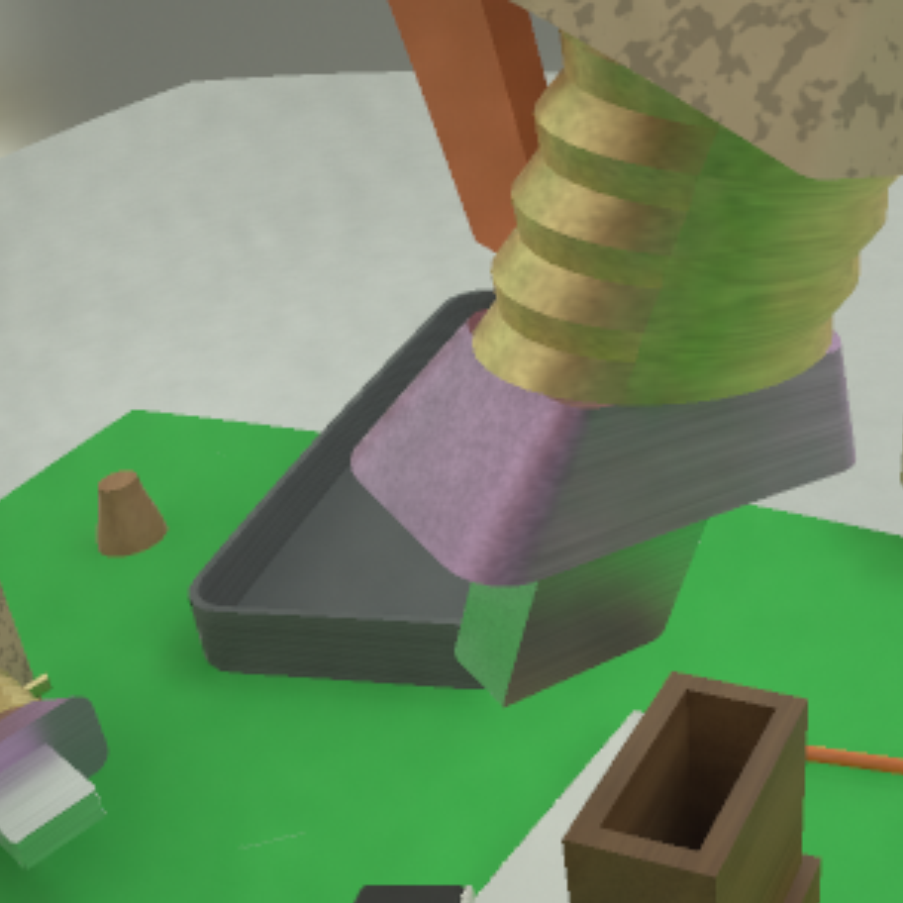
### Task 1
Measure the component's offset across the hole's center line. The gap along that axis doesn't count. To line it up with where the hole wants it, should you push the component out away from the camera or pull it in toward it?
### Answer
Pull in

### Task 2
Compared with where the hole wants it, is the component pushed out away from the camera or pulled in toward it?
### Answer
Pushed out

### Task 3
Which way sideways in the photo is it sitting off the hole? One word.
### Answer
left

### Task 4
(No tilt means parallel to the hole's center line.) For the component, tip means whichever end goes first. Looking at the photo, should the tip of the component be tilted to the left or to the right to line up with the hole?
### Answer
To the right.

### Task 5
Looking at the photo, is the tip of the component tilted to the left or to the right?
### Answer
To the left.

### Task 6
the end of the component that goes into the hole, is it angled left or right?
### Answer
left

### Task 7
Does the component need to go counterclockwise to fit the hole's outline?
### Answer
Yes

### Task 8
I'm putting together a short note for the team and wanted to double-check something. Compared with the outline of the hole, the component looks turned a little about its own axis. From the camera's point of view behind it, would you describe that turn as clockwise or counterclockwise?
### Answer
Clockwise

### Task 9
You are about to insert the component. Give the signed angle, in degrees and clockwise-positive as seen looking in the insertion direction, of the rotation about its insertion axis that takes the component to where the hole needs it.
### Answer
-23.8°

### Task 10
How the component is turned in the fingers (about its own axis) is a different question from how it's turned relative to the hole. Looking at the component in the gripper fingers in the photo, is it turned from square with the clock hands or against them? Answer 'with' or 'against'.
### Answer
with

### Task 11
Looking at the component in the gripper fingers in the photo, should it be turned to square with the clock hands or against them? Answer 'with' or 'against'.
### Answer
against

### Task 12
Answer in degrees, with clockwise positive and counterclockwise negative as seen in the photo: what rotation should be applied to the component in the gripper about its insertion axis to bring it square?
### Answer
-23.8°

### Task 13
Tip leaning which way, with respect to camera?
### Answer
Away from the camera.

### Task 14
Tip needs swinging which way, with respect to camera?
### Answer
Toward the camera.
